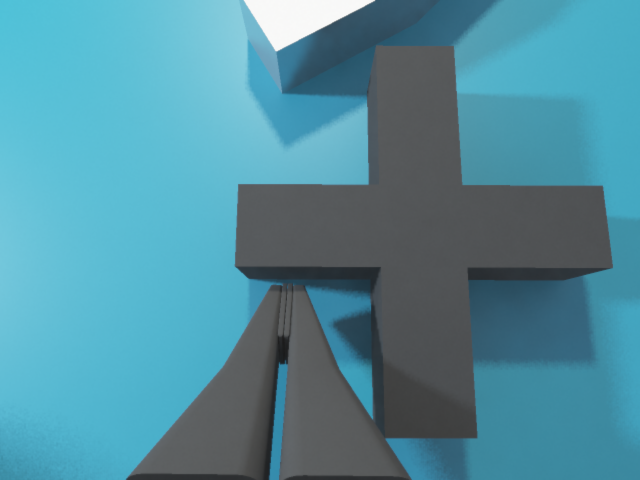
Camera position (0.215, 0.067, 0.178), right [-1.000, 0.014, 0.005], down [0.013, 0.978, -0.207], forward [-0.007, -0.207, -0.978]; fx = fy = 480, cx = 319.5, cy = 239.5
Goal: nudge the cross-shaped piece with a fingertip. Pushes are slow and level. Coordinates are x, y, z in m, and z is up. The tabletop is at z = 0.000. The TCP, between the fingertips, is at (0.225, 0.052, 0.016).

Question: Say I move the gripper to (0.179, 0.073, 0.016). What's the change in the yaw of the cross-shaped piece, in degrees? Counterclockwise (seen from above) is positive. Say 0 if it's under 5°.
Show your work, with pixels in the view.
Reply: The push goes from (288, 297) to (427, 359).
In the view, it goes mostly right.
The center of mass is at (412, 235).
The push's line passes below the center of mass.
Pushing right, below the center of mass, turns it counterclockwise.
Answer: 22
